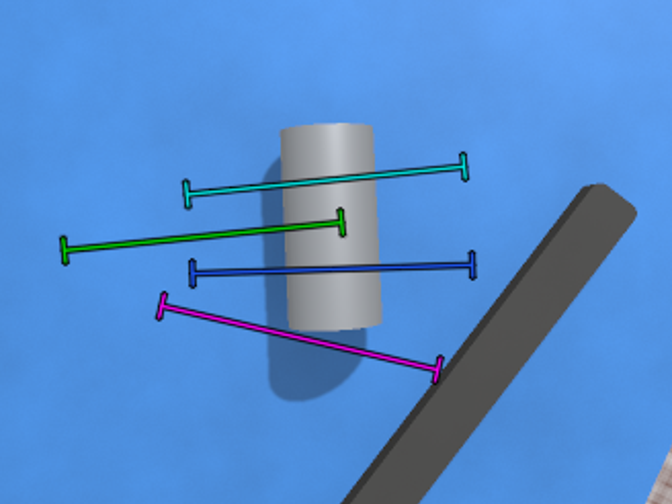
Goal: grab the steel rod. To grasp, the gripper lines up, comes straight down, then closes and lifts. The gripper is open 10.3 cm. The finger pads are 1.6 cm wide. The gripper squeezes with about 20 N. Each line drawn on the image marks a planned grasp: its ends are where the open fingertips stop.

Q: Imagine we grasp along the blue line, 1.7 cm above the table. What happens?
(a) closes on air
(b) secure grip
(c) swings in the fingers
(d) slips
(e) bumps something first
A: b
